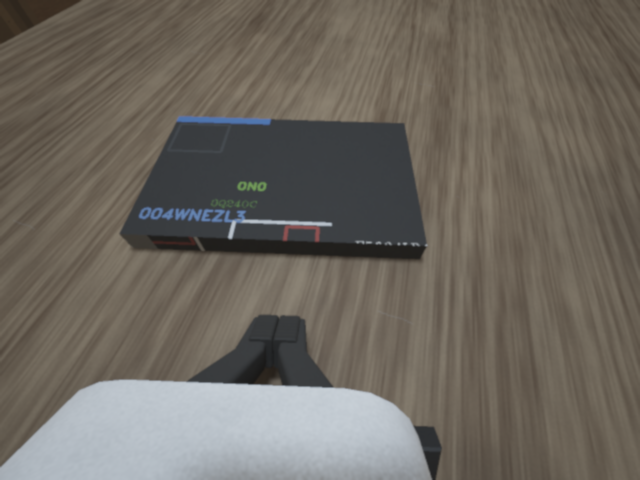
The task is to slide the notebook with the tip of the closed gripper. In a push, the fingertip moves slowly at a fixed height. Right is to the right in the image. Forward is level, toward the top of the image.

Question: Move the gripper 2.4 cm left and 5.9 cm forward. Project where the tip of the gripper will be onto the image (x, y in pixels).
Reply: (241, 213)

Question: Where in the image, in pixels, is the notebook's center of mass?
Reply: (283, 178)

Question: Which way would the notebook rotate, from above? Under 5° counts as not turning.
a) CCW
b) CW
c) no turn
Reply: b

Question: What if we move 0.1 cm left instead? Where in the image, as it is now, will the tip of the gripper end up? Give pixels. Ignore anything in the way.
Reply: (276, 328)

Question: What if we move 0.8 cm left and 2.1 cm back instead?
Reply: (253, 387)

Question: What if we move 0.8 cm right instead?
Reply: (300, 328)

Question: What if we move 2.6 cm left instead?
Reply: (215, 328)
